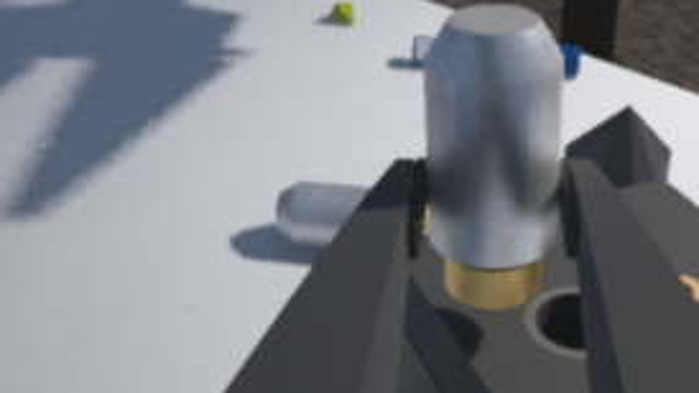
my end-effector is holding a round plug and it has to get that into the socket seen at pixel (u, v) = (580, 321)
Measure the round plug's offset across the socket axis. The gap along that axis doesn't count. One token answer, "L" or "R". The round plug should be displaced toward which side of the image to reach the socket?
R
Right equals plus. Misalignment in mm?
-18.0 mm
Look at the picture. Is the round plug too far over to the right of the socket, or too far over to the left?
left
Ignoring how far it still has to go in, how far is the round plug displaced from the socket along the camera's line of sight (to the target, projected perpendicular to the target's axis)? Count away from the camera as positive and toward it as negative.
-3.5 mm
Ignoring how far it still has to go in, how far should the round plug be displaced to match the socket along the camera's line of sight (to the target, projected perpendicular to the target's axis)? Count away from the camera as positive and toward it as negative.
+3.5 mm
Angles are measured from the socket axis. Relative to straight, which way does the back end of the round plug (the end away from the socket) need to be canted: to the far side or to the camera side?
Camera side
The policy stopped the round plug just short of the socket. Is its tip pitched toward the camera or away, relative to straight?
Its tip is pitched toward the camera.
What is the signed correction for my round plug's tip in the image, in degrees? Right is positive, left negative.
-3°
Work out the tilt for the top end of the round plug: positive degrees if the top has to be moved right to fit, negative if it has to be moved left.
+3°
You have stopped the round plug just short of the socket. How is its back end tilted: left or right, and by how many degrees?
Left, 3°
